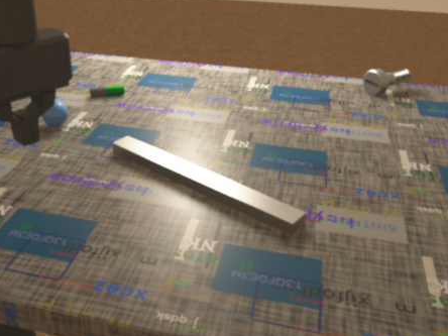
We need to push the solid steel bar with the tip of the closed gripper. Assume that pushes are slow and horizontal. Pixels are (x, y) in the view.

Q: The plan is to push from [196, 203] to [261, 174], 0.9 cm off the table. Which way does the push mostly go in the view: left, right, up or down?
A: right

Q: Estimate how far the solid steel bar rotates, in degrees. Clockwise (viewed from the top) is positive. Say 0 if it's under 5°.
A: -31
